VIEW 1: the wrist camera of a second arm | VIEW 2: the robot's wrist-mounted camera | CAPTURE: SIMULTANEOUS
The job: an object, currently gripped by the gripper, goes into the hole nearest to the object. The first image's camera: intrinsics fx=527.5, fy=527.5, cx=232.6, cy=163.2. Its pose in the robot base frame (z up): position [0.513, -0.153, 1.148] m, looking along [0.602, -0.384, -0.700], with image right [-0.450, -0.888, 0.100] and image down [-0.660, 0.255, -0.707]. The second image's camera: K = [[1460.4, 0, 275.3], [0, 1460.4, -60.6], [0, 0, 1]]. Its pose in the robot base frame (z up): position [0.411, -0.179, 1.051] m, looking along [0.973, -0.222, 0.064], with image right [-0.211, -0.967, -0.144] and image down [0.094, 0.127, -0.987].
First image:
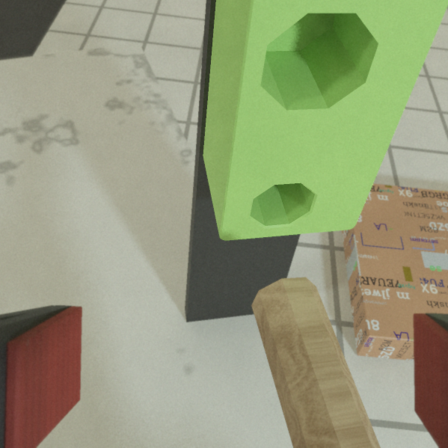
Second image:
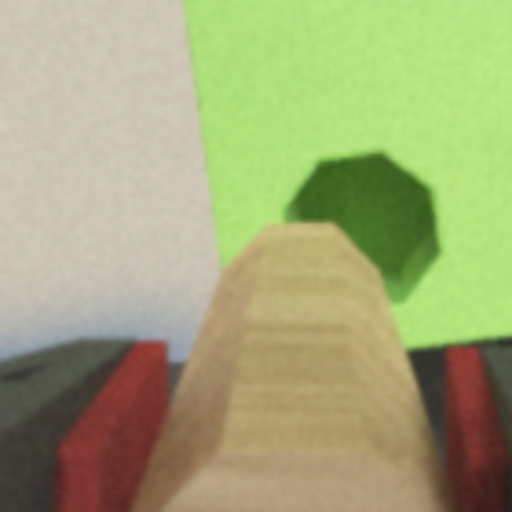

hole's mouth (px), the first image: (282, 206)
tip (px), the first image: (284, 295)
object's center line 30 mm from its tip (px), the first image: (321, 405)
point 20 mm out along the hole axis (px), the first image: (299, 259)
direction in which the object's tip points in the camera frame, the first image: [-0.23, -0.69, 0.68]
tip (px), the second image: (300, 301)
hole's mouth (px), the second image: (361, 233)
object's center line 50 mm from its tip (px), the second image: (297, 415)
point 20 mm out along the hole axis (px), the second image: (359, 257)
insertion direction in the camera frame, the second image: [0.07, 0.05, 1.00]
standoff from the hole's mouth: 0.030 m
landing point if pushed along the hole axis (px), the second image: (312, 258)
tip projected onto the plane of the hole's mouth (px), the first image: (260, 213)
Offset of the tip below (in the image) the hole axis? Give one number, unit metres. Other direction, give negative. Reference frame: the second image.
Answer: 0.003
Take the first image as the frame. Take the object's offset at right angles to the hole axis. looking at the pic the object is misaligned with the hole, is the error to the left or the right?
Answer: to the left
